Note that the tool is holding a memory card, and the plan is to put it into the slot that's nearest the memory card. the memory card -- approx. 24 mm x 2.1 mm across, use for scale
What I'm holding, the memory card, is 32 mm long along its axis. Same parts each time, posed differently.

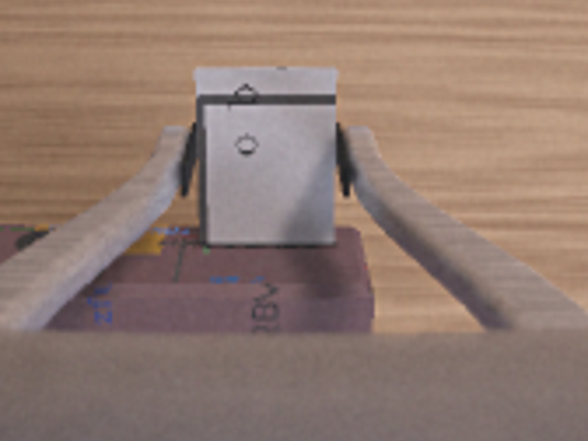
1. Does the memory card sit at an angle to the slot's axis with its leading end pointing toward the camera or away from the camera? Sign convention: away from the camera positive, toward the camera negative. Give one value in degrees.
0

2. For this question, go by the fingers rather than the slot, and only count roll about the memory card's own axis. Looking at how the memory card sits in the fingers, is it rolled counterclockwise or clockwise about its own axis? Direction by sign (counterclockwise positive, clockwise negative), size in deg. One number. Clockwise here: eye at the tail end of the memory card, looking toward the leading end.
0

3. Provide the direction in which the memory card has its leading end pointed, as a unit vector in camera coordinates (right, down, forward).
[0.00, 0.95, 0.30]

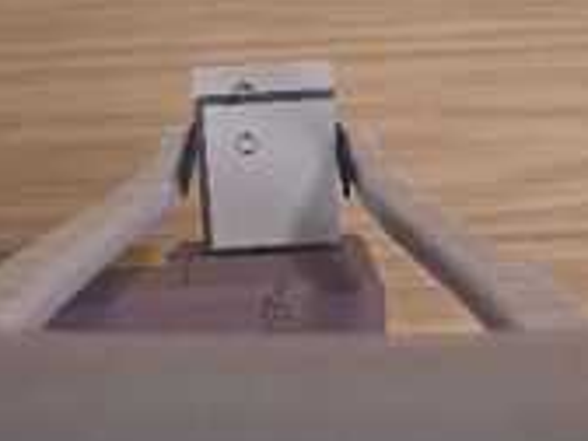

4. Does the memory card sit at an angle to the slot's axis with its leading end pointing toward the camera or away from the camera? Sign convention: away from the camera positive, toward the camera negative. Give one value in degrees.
0

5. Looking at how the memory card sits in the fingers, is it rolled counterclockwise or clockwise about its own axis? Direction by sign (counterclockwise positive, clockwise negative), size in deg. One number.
1

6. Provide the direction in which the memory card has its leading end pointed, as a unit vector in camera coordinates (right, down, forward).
[0.05, 0.98, 0.21]

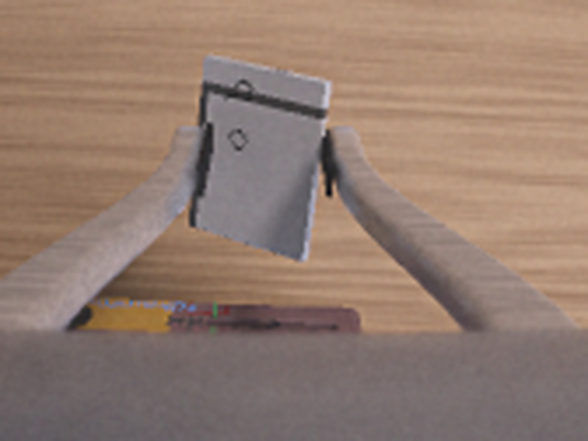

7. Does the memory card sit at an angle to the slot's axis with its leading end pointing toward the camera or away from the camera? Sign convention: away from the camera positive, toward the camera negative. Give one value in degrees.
-1

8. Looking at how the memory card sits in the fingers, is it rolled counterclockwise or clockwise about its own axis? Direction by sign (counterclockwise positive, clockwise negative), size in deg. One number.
-30

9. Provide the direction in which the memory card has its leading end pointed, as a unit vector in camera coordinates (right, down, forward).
[-0.11, 0.96, 0.27]

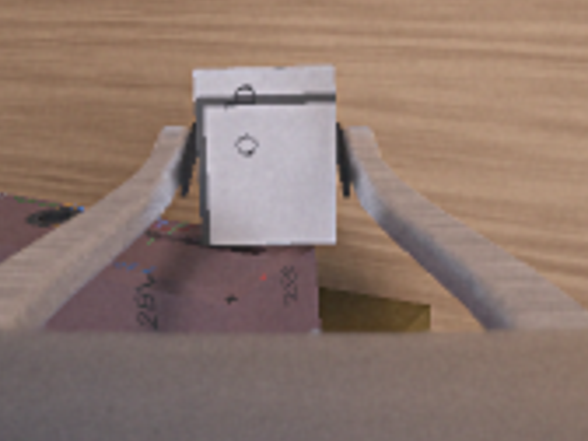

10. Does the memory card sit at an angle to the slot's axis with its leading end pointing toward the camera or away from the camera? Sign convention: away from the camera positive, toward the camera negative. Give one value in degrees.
2

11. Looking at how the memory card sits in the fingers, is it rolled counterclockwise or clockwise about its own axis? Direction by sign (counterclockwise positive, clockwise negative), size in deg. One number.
0

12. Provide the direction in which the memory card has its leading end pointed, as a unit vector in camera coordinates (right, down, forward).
[0.03, 0.96, 0.28]
